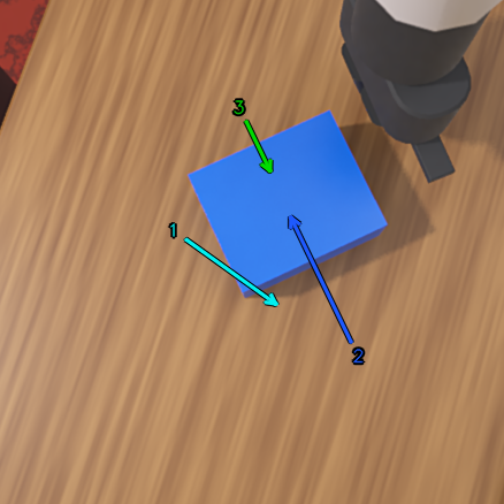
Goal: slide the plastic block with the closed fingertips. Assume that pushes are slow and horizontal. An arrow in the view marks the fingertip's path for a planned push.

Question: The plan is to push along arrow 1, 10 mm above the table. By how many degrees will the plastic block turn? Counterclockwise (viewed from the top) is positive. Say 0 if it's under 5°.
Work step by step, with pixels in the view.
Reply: The push goes from [186, 239] to [275, 303].
In the view, it goes mostly right.
The center of mass is at [286, 206].
The push's line passes below the center of mass.
Pushing right, below the center of mass, turns it counterclockwise.
Answer: 23
